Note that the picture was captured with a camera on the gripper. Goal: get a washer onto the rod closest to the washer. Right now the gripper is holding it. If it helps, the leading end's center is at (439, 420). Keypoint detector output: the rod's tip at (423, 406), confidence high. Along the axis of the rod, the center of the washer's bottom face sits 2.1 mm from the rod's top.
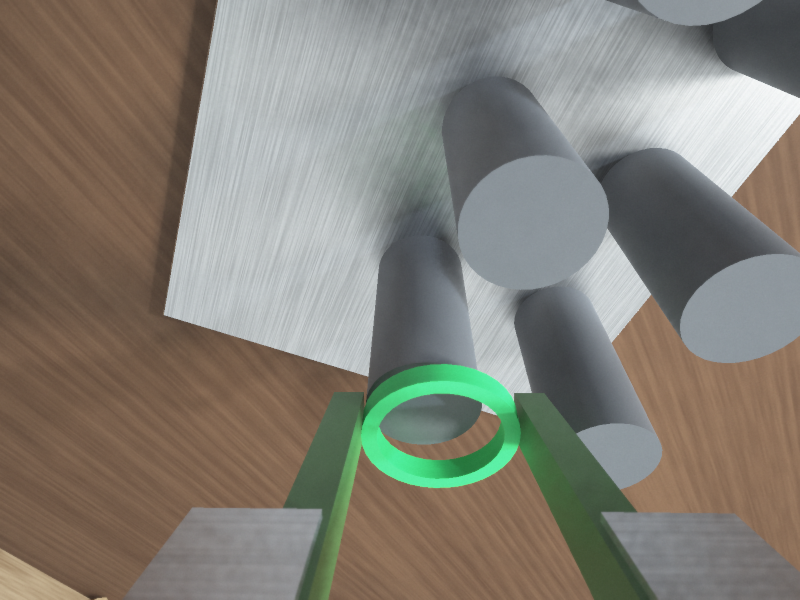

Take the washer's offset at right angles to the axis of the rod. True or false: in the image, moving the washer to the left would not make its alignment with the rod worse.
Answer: True
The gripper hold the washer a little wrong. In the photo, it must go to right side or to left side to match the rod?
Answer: Left side
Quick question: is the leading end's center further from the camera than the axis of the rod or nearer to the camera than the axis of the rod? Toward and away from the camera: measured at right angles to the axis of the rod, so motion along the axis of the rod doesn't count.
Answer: further
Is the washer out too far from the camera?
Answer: Yes
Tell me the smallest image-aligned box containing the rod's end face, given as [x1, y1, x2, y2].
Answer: [365, 362, 481, 444]
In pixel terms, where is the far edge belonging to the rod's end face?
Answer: (425, 444)
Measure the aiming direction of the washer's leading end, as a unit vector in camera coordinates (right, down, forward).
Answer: [0.02, -0.57, 0.82]
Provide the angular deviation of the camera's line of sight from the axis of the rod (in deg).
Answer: 46°
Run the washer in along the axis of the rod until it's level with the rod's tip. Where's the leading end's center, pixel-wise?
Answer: (438, 413)
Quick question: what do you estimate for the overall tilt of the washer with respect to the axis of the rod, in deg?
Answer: 0°
